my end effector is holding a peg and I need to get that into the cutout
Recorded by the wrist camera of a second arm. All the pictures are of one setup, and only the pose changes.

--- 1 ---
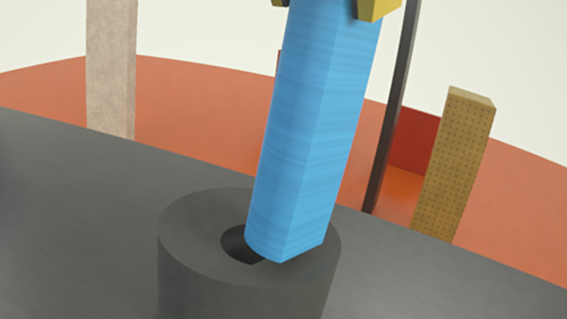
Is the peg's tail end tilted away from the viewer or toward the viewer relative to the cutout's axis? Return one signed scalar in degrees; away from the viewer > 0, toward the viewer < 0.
1

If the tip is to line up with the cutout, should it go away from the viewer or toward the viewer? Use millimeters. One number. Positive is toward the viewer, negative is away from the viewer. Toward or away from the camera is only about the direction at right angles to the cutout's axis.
-10.2

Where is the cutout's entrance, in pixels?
(258, 243)

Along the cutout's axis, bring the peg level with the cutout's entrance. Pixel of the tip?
(281, 259)

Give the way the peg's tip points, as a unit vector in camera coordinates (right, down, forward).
[-0.15, 0.85, 0.51]

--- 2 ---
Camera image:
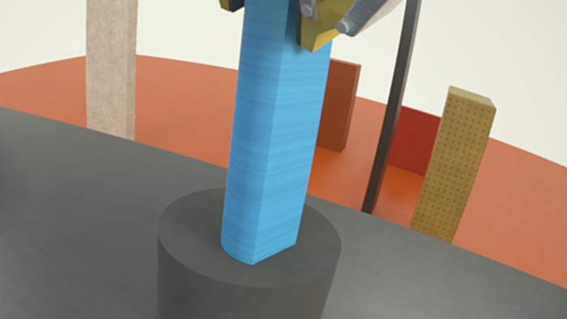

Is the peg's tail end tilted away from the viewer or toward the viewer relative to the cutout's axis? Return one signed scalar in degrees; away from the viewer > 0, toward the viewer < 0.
0

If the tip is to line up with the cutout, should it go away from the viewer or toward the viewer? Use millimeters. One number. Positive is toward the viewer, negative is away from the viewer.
0.1

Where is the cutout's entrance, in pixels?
(258, 243)

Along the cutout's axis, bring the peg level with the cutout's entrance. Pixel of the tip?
(258, 243)

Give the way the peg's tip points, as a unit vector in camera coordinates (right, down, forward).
[-0.09, 0.85, 0.53]

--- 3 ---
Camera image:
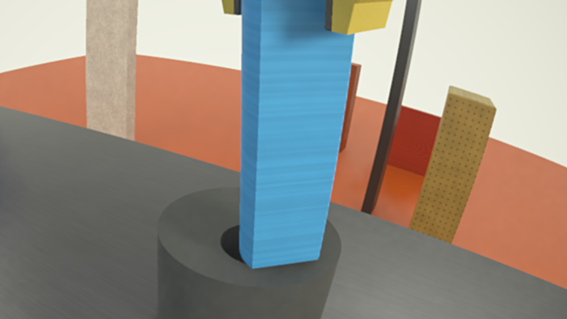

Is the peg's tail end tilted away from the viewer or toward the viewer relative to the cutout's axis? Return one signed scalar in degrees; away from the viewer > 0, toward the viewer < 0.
-12

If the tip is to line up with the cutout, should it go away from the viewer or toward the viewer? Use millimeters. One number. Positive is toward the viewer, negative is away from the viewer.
-8.3

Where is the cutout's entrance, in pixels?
(258, 243)

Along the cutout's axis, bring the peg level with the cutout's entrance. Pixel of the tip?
(277, 256)

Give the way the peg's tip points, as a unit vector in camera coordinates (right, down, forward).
[0.02, 0.73, 0.68]
